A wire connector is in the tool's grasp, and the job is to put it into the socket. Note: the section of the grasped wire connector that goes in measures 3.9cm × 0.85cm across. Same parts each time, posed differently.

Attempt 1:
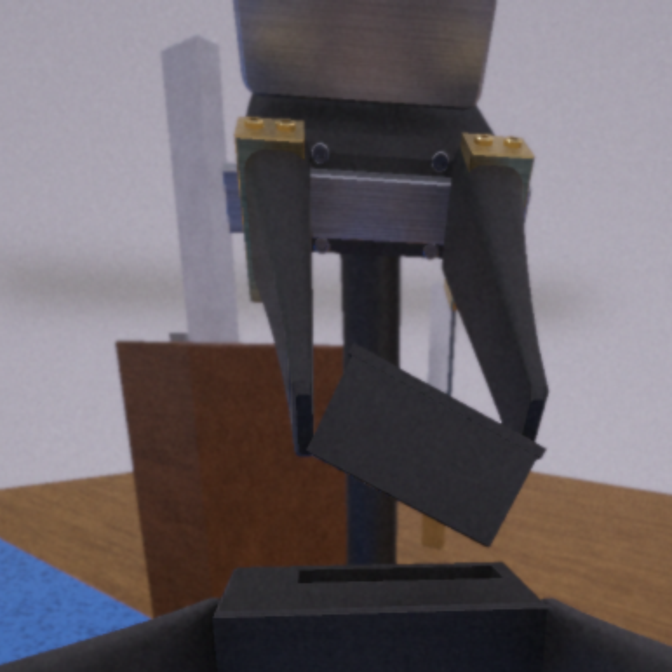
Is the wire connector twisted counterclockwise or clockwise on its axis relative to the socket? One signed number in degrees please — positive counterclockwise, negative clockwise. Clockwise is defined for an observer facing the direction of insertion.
-9
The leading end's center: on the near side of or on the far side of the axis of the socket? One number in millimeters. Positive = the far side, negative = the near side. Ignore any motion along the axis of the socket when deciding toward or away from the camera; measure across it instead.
3.2
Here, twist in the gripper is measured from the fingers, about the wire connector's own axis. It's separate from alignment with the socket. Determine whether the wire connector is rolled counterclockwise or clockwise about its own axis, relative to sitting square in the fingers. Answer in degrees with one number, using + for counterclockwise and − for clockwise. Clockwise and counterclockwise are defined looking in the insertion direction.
-7
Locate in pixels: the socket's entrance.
[399, 574]

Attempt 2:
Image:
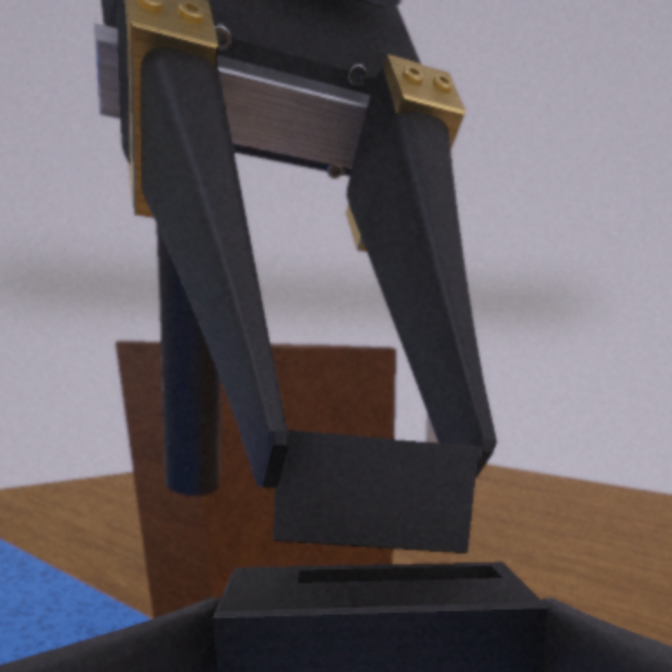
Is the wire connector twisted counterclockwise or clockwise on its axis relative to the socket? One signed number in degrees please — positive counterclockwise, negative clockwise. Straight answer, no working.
-2
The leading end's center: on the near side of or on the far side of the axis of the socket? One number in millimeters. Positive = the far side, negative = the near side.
7.4
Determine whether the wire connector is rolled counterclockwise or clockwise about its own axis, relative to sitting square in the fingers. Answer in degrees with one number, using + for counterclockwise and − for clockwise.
-18
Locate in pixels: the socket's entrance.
[399, 574]

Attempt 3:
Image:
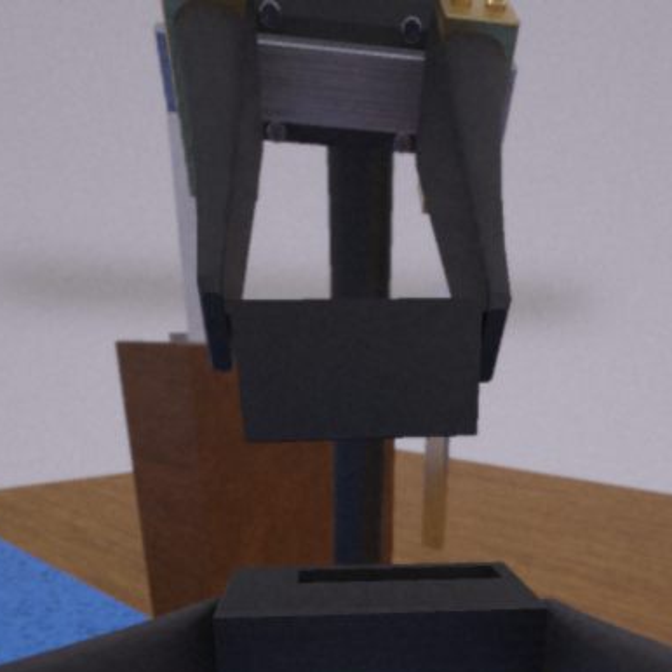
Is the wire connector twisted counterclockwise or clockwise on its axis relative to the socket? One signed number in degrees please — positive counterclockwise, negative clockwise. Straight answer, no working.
0
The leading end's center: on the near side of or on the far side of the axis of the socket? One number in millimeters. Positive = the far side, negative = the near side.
-6.8
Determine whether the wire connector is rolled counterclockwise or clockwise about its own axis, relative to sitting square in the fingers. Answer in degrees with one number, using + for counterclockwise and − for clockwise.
0
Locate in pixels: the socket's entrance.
[399, 574]

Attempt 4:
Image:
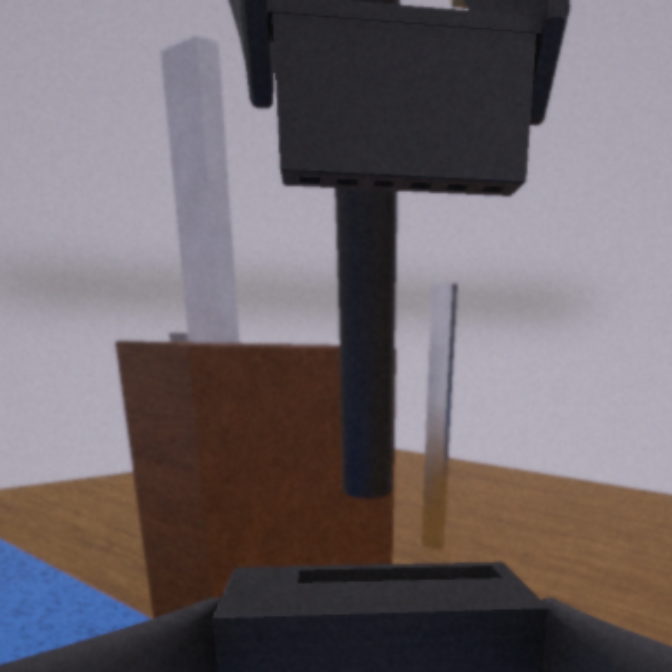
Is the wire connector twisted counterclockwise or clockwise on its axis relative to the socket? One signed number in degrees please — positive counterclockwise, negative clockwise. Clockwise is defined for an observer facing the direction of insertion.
0
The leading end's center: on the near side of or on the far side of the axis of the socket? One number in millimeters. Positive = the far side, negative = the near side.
0.0
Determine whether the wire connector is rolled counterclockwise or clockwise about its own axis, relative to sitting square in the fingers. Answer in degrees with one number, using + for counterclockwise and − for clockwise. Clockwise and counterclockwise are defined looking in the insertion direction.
0
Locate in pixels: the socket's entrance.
[399, 574]

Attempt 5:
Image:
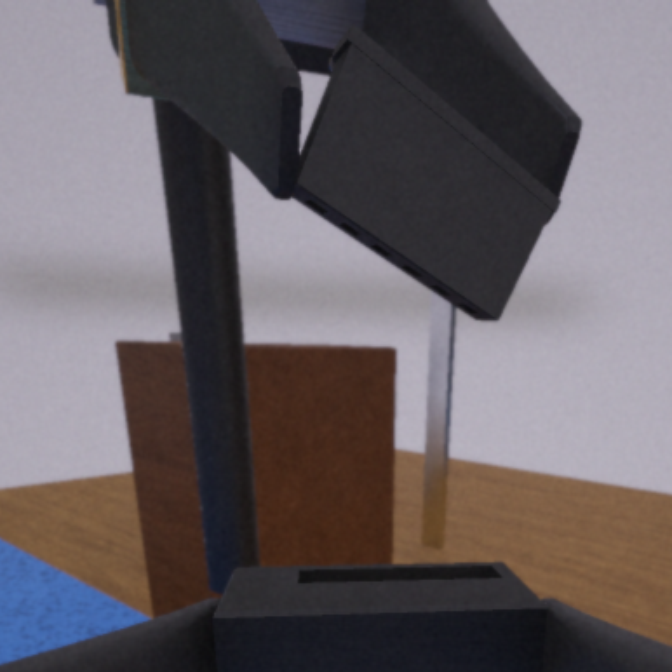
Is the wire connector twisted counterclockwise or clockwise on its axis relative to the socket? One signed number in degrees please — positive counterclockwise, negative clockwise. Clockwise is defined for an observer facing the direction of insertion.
15
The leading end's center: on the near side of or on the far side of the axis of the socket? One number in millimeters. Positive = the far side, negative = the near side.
-2.2
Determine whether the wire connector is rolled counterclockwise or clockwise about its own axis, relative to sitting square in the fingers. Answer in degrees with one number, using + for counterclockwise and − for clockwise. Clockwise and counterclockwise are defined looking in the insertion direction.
-1
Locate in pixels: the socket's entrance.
[399, 574]

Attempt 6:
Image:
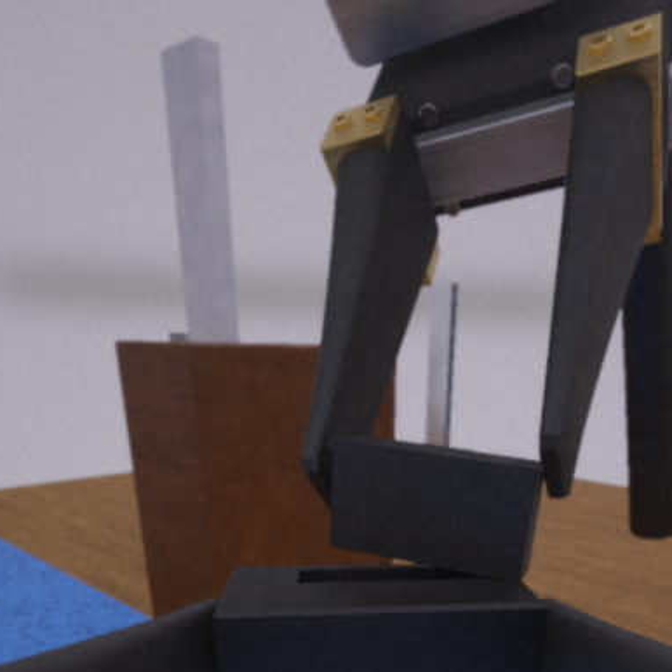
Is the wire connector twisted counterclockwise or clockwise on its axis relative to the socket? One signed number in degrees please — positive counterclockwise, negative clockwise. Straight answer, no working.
-27
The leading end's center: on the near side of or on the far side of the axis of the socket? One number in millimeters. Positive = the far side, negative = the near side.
1.6
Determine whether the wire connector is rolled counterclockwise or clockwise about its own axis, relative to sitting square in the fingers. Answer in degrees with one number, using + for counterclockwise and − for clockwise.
0
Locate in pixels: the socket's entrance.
[399, 574]

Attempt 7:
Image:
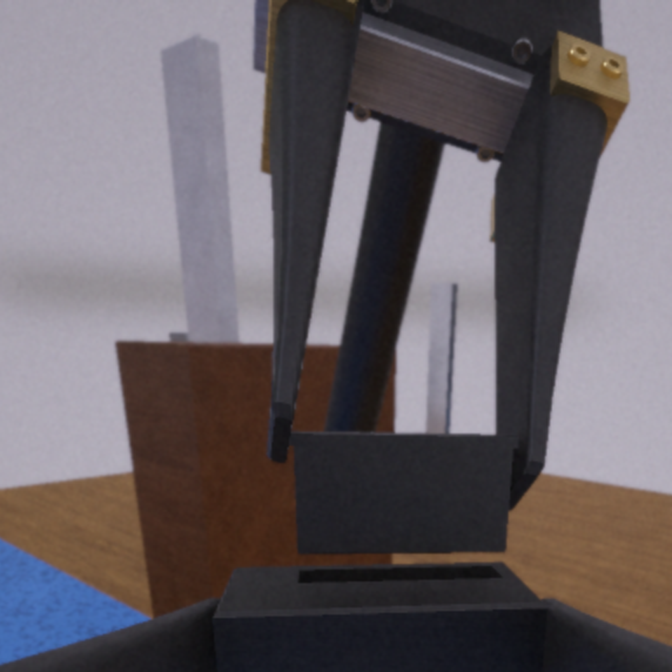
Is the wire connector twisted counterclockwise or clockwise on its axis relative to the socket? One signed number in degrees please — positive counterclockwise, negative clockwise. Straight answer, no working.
0
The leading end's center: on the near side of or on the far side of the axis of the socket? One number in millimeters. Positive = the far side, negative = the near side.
-2.3
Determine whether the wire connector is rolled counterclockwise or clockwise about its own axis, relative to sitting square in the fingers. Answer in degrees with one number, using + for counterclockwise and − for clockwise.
-1
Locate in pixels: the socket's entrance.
[399, 574]

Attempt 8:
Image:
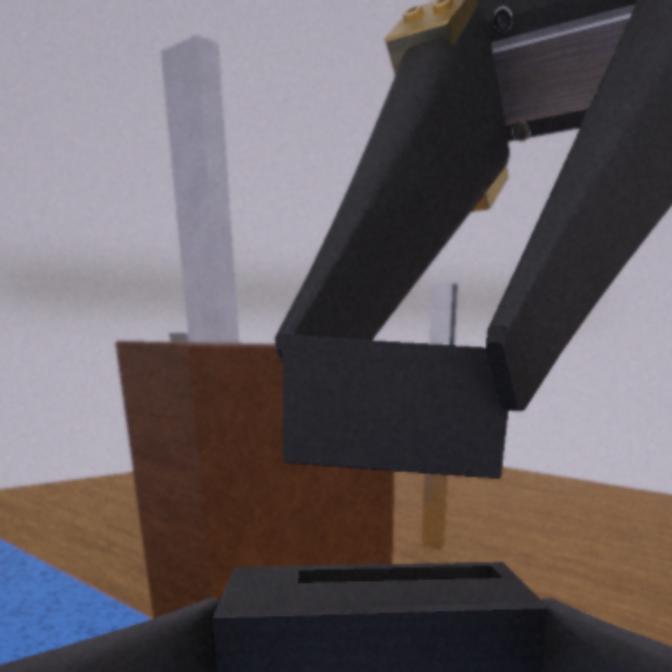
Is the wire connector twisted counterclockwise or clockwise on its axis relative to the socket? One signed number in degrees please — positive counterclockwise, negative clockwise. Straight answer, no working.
-12
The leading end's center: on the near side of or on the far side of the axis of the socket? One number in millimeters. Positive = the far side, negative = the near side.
-2.2
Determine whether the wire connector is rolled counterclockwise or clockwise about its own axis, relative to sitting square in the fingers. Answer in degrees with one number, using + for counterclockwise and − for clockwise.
25
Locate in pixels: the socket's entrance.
[399, 574]
